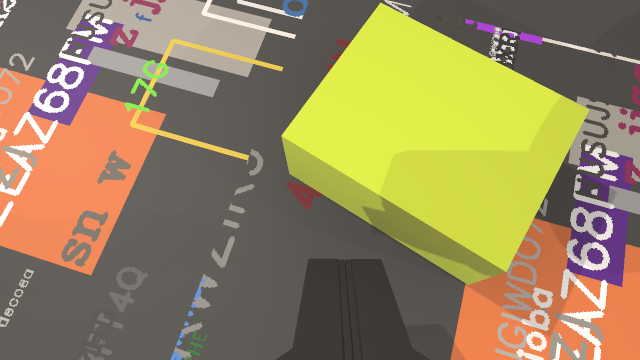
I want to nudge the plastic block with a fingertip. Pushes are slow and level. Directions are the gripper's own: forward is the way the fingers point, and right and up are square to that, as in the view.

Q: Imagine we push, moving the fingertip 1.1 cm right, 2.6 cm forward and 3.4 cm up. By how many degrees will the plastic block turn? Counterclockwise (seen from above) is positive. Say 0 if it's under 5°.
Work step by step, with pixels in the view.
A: The push goes from (344, 282) to (375, 150).
In the view, it goes mostly up.
The center of mass is at (424, 144). Projected to the push's height, it's at (432, 130).
The push's line passes left of the center of mass.
Pushing up, left of the center of mass, turns it clockwise.
Answer: -14

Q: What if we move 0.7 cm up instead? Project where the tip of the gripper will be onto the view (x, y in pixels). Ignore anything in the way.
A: (344, 260)

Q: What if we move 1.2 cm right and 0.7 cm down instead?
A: (383, 303)

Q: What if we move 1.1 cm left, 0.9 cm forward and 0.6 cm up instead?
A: (308, 250)

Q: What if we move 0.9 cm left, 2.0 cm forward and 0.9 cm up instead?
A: (316, 226)
